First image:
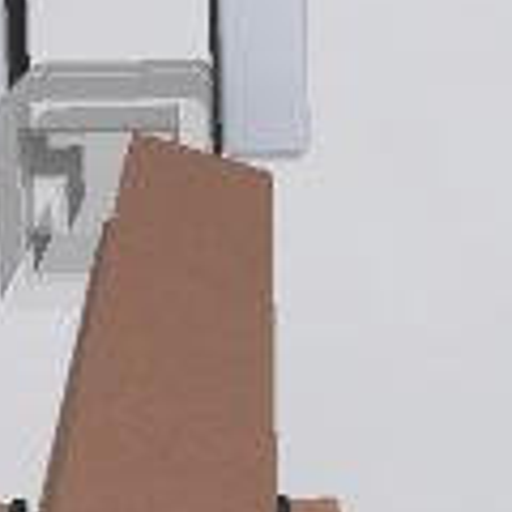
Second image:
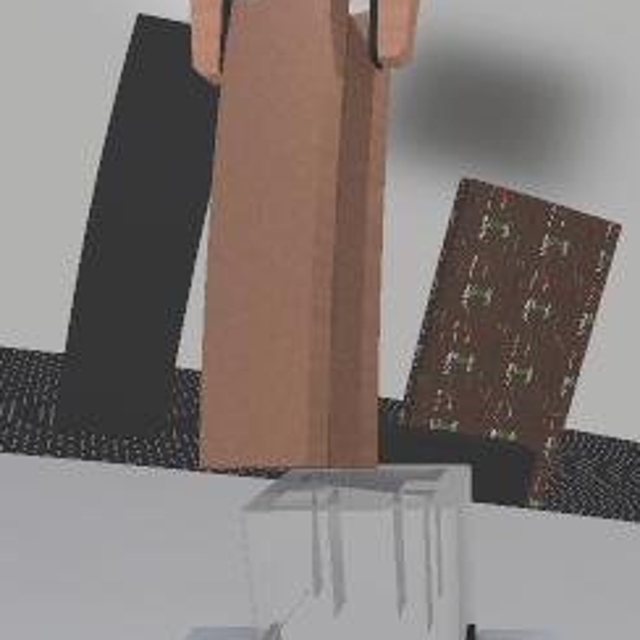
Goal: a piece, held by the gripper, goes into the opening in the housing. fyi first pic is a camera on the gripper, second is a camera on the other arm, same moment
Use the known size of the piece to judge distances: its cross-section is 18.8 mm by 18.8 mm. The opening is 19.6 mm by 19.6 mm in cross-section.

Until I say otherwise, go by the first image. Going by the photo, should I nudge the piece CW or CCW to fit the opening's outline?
Nudge it 19° CCW.

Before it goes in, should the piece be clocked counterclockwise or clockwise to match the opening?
counterclockwise

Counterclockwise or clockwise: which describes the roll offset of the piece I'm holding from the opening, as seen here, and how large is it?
Clockwise, 19°.

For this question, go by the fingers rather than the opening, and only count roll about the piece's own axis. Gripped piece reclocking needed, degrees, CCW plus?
+19°

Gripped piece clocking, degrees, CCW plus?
-19°

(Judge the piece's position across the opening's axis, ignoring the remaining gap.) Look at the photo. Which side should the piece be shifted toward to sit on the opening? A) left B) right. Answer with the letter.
A

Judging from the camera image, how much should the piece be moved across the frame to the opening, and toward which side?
10.6 mm toward the left

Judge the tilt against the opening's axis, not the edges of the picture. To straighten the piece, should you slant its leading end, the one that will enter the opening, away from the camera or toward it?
away

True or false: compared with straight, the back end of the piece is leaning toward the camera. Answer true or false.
false

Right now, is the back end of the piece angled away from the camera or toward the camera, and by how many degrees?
Away from the camera, 13 degrees
